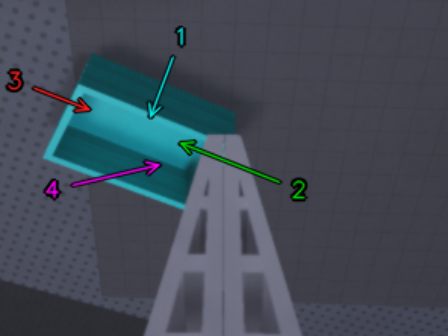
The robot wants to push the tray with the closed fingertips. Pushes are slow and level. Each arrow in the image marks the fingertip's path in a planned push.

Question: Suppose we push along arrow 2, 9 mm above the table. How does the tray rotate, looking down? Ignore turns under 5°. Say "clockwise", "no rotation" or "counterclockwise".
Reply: no rotation
